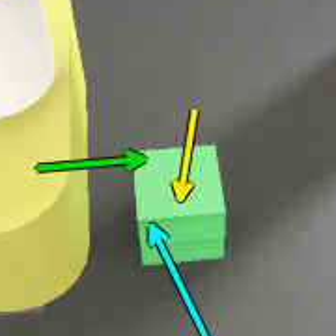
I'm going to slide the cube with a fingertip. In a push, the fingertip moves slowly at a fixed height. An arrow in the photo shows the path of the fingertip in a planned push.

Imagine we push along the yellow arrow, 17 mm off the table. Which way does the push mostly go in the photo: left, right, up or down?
down

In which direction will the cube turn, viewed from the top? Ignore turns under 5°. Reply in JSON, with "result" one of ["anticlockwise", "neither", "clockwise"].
{"result": "neither"}
